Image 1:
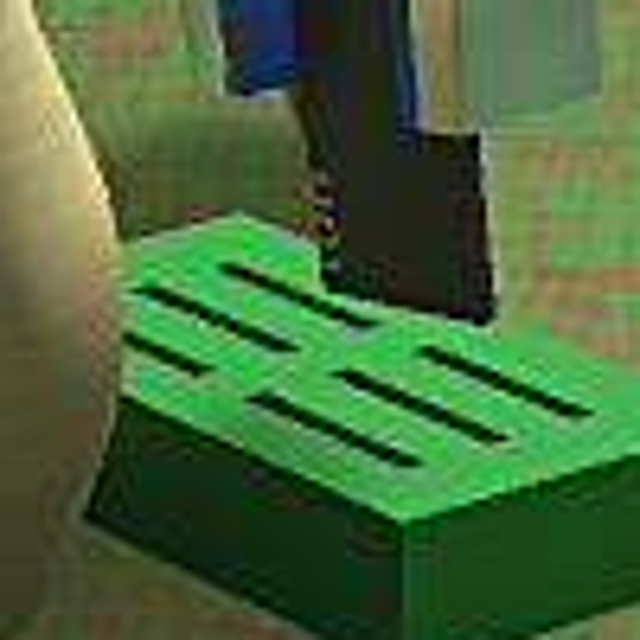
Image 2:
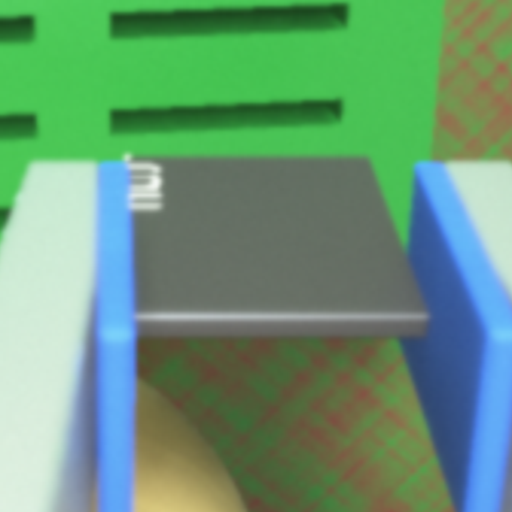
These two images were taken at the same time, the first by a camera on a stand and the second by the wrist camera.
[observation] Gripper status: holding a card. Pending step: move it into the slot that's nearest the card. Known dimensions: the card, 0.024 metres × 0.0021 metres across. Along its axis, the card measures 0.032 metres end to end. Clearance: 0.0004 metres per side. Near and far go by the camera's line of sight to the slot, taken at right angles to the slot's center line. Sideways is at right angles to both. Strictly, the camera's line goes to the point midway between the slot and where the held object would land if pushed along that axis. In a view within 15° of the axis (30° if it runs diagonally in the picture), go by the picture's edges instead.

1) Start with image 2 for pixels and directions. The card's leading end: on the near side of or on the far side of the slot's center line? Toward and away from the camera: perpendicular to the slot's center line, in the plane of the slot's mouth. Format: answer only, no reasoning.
far side
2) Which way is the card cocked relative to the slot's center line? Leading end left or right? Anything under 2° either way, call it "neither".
right
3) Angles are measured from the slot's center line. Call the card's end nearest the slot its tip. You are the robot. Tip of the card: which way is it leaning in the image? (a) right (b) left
a
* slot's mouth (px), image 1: [417, 405]
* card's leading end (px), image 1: [408, 306]
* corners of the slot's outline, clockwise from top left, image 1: [326, 374], [349, 368], [512, 438], [489, 445]
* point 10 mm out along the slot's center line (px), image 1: [419, 307]
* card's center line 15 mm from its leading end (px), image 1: [392, 154]
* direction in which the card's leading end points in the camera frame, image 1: [0.13, 0.93, 0.35]
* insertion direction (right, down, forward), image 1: [0.03, 0.90, 0.43]
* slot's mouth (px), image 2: [227, 117]
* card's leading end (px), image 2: [246, 164]
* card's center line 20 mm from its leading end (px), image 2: [265, 258]
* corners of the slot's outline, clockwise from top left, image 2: [109, 109], [343, 98], [341, 124], [109, 135]
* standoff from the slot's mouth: 10.3 mm
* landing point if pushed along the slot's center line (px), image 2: [225, 128]
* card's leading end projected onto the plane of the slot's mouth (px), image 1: [407, 408]
